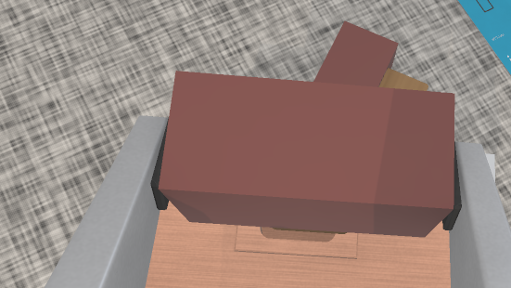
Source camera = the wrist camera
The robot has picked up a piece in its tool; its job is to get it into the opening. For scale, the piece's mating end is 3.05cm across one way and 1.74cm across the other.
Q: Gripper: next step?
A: Tilt the piece's top 4° to the far side, pivoting on its tip. Shift the piece 3.8 mm left and 4.2 mm to the far side. Then push it straight in.
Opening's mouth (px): (299, 214)
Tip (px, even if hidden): (311, 203)
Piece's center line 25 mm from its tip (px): (312, 180)
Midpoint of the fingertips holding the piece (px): (313, 140)
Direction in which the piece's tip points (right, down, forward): [-0.08, 0.28, 0.96]
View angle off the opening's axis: 16°
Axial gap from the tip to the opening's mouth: 26.1 mm
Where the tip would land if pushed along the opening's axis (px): (310, 226)
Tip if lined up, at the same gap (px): (299, 189)
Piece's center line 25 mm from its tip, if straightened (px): (313, 174)
